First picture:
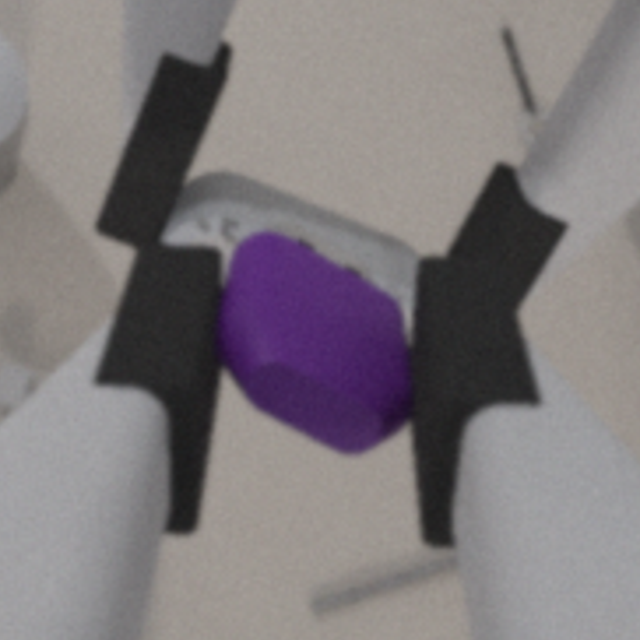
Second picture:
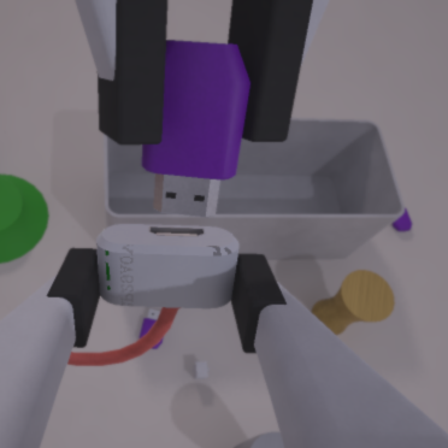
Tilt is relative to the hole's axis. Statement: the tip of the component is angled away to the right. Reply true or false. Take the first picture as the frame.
true
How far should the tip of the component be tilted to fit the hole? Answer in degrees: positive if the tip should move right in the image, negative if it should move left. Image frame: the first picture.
-2°
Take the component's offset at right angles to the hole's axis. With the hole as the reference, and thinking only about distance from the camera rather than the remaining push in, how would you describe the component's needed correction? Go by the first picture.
Further from the camera
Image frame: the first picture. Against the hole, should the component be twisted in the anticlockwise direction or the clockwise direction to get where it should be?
anticlockwise
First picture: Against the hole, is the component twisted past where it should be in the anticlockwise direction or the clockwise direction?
clockwise
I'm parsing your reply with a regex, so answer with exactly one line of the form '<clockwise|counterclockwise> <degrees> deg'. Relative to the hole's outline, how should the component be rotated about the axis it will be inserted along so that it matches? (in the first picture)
counterclockwise 7 deg
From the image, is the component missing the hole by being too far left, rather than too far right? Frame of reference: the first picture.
No
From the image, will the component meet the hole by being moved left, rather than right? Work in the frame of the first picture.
Yes
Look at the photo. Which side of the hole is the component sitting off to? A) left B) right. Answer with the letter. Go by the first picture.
B
